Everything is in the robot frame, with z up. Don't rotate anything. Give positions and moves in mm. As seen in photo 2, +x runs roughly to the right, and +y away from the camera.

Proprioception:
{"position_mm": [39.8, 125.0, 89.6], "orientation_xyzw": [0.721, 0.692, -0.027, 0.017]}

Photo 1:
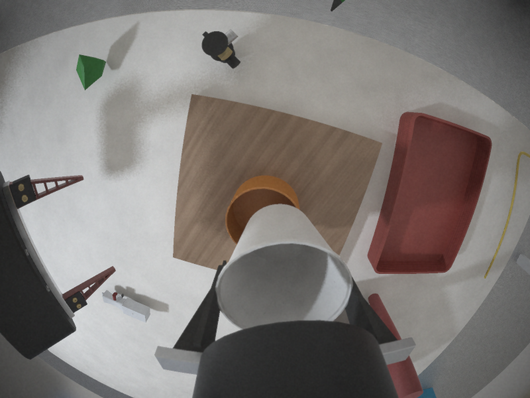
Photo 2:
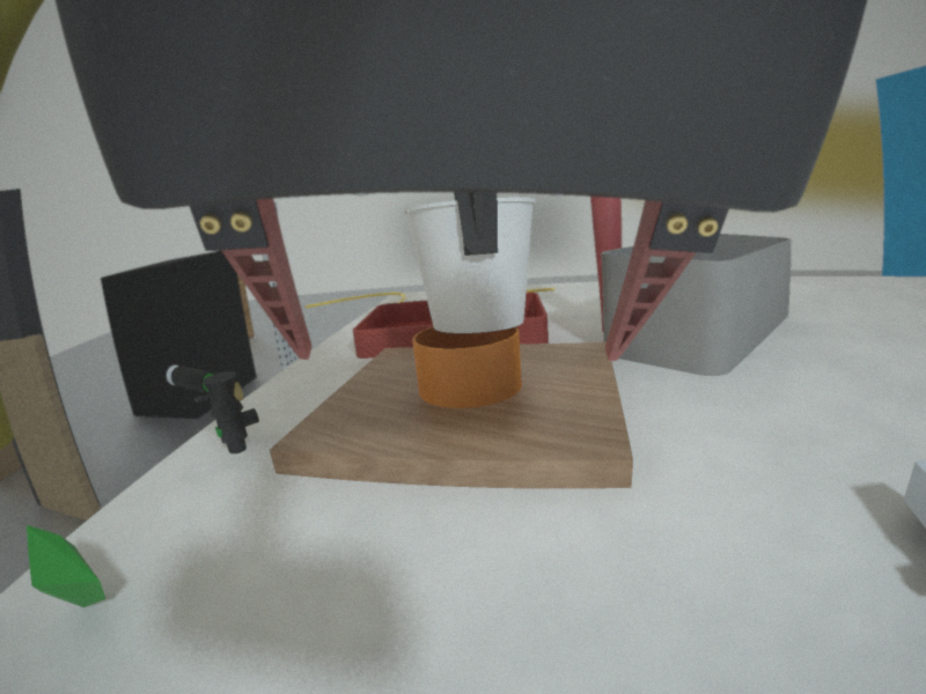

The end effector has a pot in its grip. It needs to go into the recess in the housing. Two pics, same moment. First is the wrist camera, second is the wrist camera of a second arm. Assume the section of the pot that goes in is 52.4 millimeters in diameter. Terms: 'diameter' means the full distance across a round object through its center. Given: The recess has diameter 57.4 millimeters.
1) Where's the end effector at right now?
[39.8, 125.0, 89.6]

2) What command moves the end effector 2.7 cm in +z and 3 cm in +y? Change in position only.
[0.0, 30.0, 27.0]
